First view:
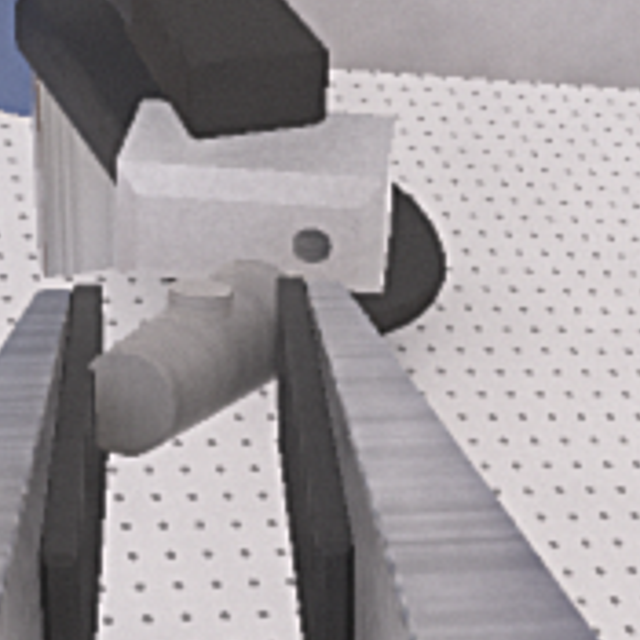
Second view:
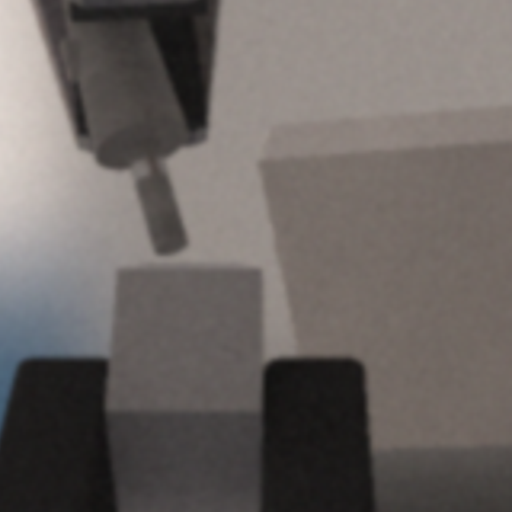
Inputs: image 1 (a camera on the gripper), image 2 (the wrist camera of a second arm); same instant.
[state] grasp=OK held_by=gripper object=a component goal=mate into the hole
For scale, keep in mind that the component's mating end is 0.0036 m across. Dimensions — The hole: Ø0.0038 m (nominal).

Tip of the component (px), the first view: (297, 290)
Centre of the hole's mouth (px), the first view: (311, 246)
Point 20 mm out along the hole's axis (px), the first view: (289, 363)
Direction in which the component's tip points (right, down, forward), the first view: [0.33, -0.11, 0.94]
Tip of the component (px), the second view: (171, 248)
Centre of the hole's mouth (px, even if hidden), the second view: (201, 369)
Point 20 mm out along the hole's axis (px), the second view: (208, 200)
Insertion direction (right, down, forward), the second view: [0.00, 0.68, -0.73]
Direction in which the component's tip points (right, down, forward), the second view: [0.29, 0.80, -0.53]
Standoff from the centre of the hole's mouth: 14.0 mm
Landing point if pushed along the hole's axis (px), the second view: (164, 369)
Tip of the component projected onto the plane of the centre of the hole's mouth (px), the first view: (312, 213)

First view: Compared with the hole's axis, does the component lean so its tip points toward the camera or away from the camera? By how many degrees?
15.5° away

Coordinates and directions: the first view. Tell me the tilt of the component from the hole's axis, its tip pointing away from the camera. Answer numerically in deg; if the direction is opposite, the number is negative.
15.5

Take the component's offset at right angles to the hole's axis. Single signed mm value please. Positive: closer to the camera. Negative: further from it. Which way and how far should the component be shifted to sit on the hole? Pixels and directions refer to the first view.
-3.5

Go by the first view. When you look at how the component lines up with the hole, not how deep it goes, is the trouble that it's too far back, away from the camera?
No

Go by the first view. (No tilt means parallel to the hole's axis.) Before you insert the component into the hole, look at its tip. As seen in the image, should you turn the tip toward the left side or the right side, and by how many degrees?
The left side, 15.6 degrees

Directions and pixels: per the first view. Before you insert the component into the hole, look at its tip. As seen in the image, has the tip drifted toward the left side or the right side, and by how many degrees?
The right side, 15.6 degrees
